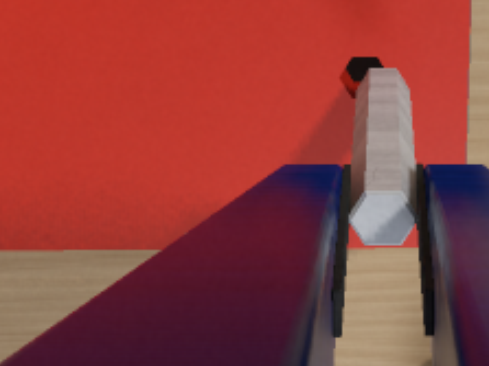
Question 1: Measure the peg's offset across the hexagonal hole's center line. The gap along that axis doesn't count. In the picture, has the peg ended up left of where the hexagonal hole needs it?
No

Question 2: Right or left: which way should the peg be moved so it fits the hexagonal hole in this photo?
left

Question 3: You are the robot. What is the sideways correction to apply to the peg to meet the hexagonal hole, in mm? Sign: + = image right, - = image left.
-2.7 mm

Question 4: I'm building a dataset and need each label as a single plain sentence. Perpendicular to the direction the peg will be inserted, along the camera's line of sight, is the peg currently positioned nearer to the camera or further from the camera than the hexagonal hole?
It is positioned nearer to the camera.

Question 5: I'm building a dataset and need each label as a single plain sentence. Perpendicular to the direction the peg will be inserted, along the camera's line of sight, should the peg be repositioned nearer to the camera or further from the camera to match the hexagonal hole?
It should be repositioned further from the camera.

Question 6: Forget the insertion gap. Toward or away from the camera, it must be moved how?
Away from the camera
